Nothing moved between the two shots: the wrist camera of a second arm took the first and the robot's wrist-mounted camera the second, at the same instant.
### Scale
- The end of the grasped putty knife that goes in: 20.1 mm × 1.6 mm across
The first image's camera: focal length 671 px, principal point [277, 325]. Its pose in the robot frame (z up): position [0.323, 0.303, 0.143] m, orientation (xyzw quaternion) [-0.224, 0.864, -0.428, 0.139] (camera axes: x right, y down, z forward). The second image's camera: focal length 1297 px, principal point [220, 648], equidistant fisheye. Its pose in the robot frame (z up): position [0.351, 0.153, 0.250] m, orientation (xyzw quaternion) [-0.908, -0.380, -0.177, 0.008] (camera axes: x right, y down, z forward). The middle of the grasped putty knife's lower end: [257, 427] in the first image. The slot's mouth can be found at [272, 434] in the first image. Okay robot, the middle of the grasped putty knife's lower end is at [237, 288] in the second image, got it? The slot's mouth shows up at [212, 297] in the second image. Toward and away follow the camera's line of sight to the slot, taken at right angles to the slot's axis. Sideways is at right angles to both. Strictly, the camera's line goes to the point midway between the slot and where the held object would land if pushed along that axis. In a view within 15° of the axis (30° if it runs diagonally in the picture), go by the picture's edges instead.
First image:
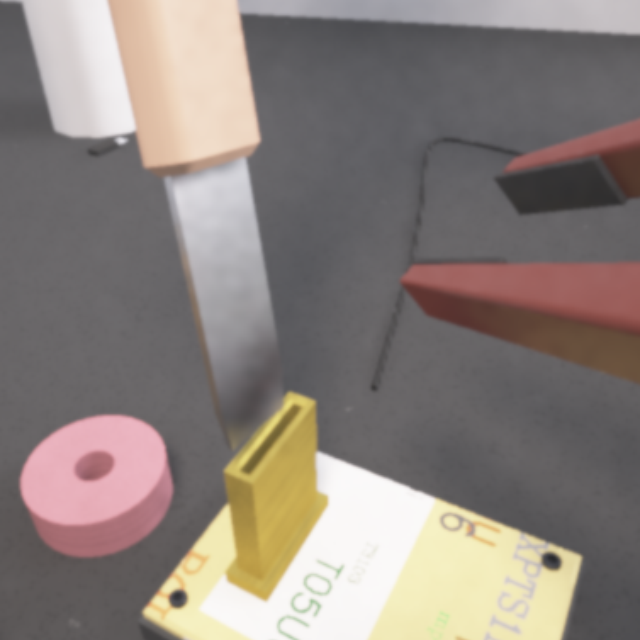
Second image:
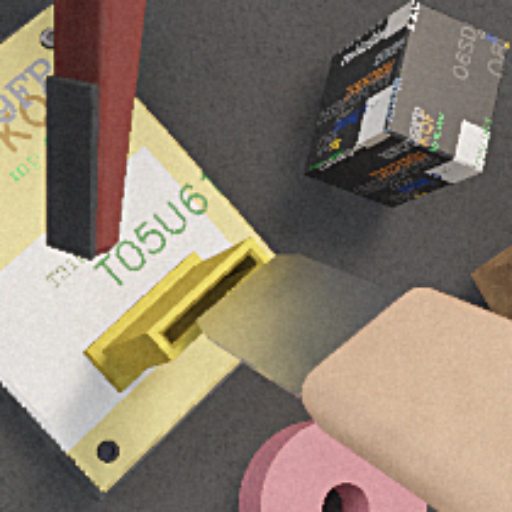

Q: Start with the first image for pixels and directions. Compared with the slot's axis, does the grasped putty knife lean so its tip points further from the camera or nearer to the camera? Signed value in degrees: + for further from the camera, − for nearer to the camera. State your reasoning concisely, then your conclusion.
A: If it were straight, the grasped putty knife would be seen about 45° from end-on
It's seen about 63° from end-on
Its rear end leans 63 - 45 = 18° further from the camera, so its tip points nearer to the camera
Final answer: -18
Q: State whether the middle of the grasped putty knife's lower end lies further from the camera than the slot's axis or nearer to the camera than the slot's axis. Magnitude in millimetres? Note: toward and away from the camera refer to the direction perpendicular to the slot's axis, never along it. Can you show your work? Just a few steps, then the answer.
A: The first image: tip at [257, 427], slot at [272, 434]
The second image: tip at [237, 288], slot at [212, 297]
Let g be the gap along the axis, d the offset away from the first image's camera, and s the offset to the right in the first image
s ≈ -2.7 mm
In the first image it looks 1.5 mm out along the axis: 0.7 g + 0.72 d + 0.01 s = 1.5
In the second image it looks 4.3 mm out along the axis: 0.35 g - 0.55 d - 0.76 s = 4.3
Solving: g = 3.9 mm, d = -1.6 mm
Final answer: nearer, 1.6 mm
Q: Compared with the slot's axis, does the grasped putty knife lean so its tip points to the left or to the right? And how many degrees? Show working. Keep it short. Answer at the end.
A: Tip at [257, 427]
50 mm back along its center line: [207, 167]
If it were straight, that would be at [236, 188]
The difference has a component of 29.7 px to the left
At about 6.29 px/mm, that's 29.7 / 6.29 = 4.7 mm
Its rear end leans asin(4.7 / 50) = 5° that way, so its tip points to the right
Final answer: right, 5 degrees
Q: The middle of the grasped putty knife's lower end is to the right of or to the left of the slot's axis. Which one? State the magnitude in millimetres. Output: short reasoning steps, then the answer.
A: Tip at [257, 427], slot at [272, 434]
Gap along the axis ≈ 3.9 mm
Pushed straight in, it lands at [259, 441]
Its miss has a component of 13.5 px to the left
Scale that way ≈ 5.05 px/mm
Offset = 13.5 / 5.05 = 2.7 mm
Final answer: left, 2.7 mm
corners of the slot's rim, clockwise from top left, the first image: [292, 400], [302, 404], [249, 472], [238, 467]
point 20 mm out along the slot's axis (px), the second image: [255, 280]
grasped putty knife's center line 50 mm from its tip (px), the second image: [372, 357]
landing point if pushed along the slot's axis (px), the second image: [229, 292]
